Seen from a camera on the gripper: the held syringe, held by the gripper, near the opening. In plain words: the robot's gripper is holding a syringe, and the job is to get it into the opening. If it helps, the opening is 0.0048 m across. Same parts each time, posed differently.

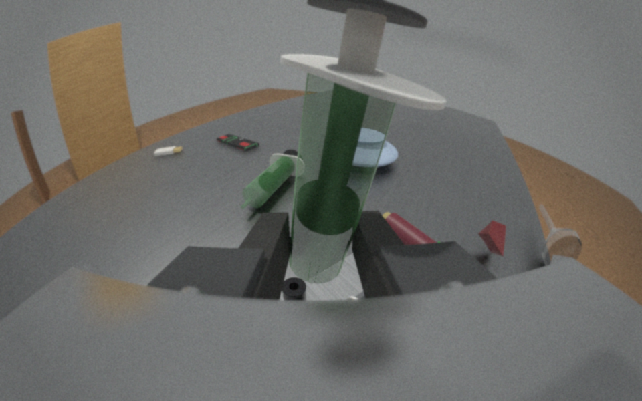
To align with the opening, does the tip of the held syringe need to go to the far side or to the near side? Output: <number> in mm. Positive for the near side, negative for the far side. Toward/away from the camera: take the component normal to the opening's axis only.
-2
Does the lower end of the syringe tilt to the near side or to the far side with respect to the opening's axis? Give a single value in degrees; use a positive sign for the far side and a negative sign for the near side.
6
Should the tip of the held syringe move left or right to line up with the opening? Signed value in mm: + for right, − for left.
-8
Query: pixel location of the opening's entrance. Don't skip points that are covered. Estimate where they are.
(293, 286)
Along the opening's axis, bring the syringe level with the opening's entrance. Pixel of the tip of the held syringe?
(311, 289)
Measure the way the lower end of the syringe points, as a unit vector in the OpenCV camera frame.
[-0.14, 0.76, 0.64]
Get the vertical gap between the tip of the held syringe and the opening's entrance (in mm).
7

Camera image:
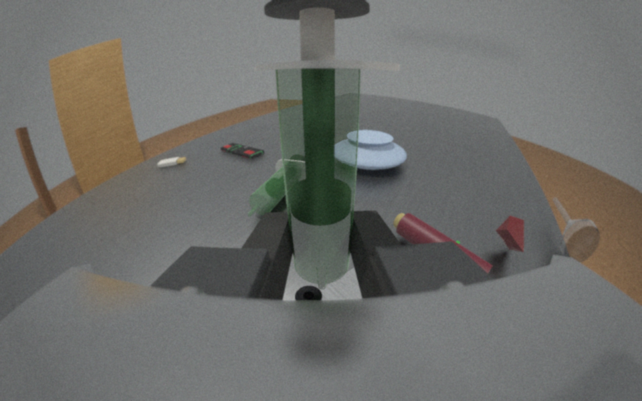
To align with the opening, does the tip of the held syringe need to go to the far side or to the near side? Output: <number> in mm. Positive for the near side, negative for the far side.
3
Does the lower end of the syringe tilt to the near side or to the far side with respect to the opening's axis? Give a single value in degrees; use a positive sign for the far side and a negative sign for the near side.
0
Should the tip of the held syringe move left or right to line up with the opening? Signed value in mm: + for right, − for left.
-6
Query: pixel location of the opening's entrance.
(308, 295)
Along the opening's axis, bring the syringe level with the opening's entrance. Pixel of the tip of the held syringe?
(322, 288)
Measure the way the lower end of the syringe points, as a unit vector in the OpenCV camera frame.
[0.02, 0.84, 0.54]
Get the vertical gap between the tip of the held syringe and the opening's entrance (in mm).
1

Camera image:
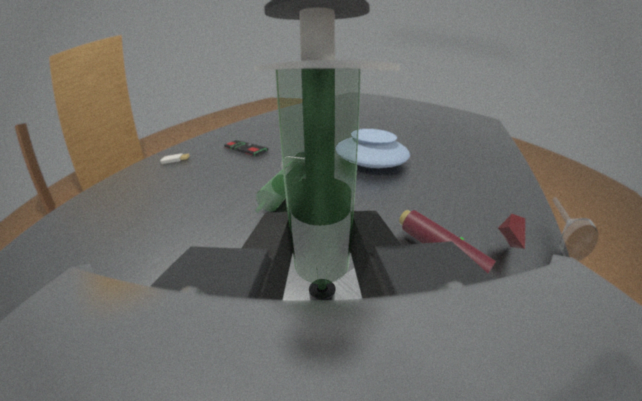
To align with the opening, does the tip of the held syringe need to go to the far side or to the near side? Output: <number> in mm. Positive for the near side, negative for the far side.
0
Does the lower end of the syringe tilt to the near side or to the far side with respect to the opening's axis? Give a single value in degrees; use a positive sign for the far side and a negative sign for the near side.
0
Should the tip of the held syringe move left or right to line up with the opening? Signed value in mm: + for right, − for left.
0
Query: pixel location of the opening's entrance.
(322, 288)
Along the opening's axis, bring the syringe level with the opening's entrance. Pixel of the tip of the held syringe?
(322, 288)
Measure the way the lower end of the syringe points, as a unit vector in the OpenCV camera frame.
[0.02, 0.84, 0.54]
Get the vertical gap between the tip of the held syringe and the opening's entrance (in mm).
1

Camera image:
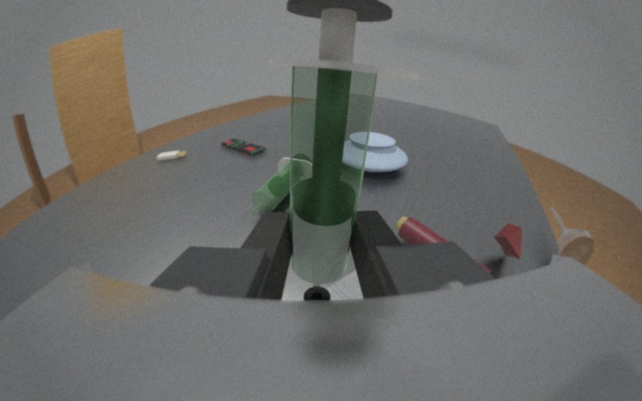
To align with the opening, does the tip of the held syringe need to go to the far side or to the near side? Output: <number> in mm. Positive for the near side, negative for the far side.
3
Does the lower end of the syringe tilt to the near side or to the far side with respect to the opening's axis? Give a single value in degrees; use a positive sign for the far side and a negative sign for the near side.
0
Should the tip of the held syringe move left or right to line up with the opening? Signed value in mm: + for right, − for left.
0
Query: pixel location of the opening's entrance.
(317, 296)
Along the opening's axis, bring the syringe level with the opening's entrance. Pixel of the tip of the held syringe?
(316, 290)
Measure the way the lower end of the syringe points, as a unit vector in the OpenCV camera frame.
[-0.06, 0.84, 0.54]
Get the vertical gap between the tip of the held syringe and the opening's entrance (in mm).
3

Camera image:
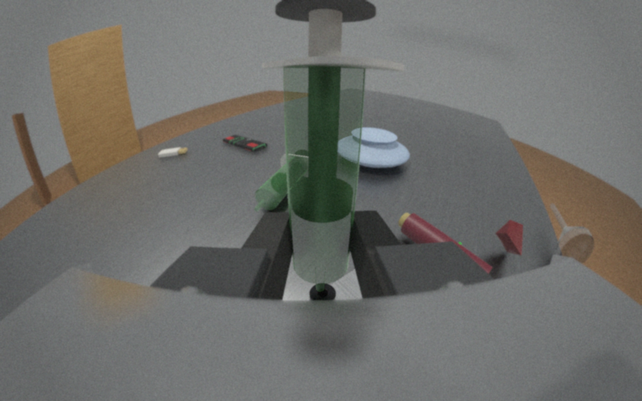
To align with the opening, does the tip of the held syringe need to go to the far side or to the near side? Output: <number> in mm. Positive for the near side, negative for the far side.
0
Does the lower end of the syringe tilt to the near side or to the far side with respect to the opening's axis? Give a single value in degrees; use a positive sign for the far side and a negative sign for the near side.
-4
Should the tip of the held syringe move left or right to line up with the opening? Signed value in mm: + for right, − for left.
1
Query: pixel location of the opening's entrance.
(322, 292)
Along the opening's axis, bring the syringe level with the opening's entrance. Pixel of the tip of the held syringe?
(319, 292)
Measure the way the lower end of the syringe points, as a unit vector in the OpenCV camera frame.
[-0.02, 0.86, 0.51]
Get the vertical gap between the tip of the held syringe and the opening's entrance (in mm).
4

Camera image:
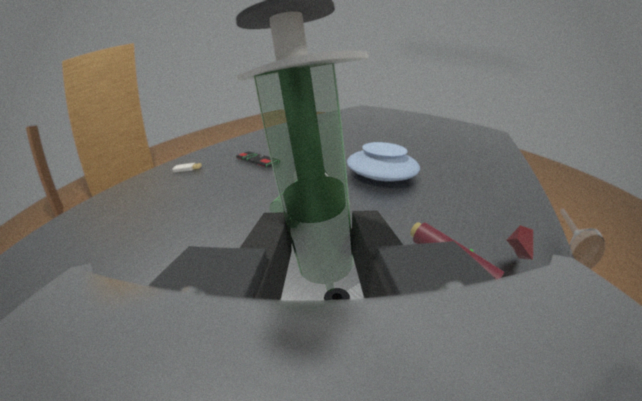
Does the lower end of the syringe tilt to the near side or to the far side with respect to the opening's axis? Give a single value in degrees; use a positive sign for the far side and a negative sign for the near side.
1
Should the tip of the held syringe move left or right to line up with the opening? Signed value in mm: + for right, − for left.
3
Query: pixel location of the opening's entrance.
(337, 297)
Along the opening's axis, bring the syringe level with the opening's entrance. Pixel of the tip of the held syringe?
(330, 297)
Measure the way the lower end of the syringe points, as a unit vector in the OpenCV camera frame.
[0.13, 0.86, 0.50]
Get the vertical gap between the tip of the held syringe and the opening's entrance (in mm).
6

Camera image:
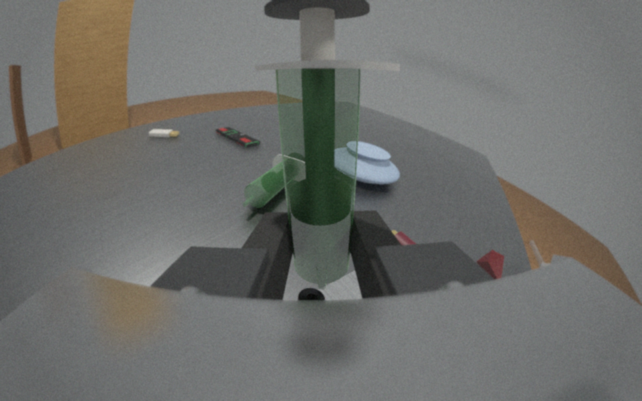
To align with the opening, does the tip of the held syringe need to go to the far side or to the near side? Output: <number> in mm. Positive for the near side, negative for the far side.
5
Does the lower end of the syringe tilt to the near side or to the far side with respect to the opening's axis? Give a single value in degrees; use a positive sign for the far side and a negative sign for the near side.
4
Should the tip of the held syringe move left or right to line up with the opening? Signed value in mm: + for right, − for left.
-3
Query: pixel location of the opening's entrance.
(311, 297)
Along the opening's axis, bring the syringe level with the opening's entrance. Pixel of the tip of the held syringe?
(320, 290)
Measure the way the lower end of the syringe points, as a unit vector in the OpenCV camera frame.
[0.02, 0.84, 0.54]
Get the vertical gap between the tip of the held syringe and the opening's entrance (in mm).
3

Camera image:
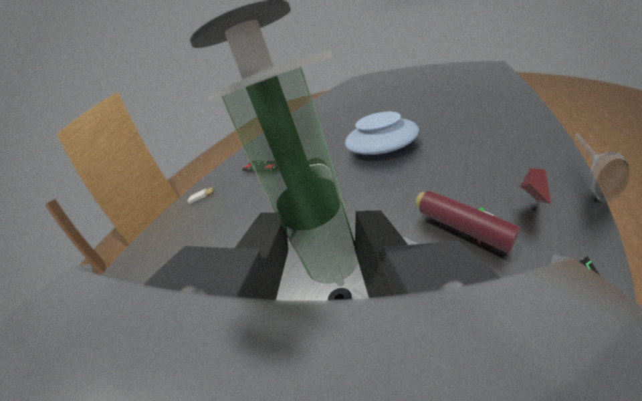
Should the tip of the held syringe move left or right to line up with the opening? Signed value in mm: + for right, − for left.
-4
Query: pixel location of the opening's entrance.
(339, 297)
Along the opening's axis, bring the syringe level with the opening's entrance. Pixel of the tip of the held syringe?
(346, 295)
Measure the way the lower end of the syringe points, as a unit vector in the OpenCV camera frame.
[0.28, 0.79, 0.55]
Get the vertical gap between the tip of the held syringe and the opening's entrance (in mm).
10
